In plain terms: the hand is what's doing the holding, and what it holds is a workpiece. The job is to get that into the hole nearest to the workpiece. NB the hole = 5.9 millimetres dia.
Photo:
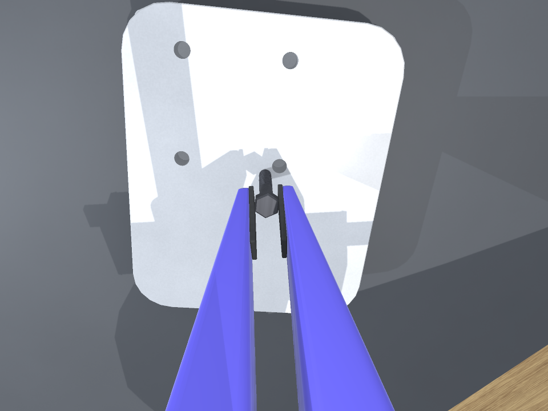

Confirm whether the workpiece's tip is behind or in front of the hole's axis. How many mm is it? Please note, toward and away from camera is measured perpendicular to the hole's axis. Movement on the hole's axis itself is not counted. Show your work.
Tip at (265, 174), hole at (279, 166)
Gap along the axis ≈ 0.1 mm
Pushed straight in, it lands at (265, 174)
Its miss has a component of 6.9 px away from the viewer
Scale that way ≈ 2.37 px/mm
Offset = 6.9 / 2.37 = 2.9 mm
=> 2.9 mm behind
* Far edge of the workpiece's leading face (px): (265, 180)
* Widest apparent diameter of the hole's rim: 15 px
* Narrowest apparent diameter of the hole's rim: 14 px
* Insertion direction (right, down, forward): [-0.04, -0.39, 0.92]
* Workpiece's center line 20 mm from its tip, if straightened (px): (266, 192)
